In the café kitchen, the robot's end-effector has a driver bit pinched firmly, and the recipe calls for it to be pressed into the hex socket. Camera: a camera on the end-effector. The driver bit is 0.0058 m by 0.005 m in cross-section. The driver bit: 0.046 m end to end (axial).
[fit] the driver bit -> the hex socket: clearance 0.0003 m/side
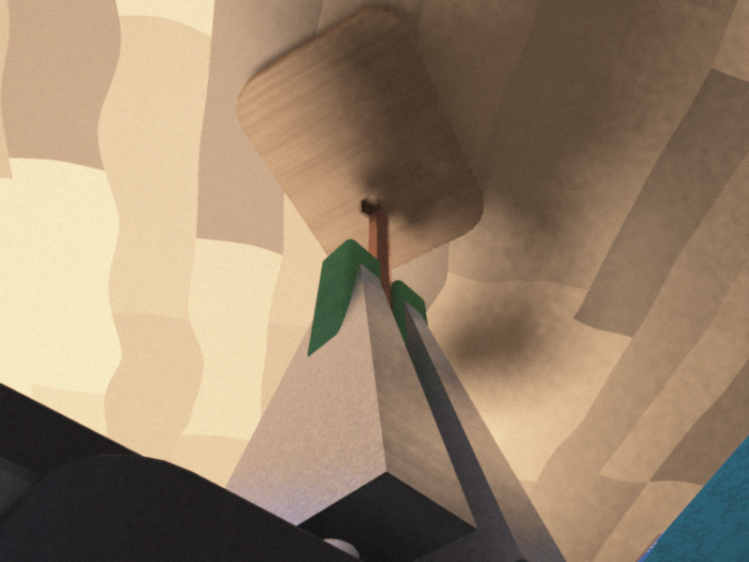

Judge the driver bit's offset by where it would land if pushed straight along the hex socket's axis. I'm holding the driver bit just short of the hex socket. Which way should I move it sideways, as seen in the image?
Left.
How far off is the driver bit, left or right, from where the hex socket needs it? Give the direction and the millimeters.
1.6 mm right
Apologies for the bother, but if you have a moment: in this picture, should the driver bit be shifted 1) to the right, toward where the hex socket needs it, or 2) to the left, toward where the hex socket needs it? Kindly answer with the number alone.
2
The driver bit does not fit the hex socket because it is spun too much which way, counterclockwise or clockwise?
counterclockwise
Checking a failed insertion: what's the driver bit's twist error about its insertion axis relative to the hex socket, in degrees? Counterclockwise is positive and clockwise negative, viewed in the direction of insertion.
17°
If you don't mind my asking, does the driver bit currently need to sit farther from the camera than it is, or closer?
closer
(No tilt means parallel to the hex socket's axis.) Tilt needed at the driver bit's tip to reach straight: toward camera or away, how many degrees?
Away, 2°
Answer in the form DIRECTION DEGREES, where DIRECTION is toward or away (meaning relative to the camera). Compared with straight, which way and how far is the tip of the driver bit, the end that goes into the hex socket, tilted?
toward 2
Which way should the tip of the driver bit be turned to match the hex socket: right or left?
Left
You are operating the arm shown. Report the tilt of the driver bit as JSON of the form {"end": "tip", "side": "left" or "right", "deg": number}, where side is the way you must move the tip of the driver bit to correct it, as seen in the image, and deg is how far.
{"end": "tip", "side": "left", "deg": 4}
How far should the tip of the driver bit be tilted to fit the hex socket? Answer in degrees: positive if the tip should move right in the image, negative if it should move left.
-4°
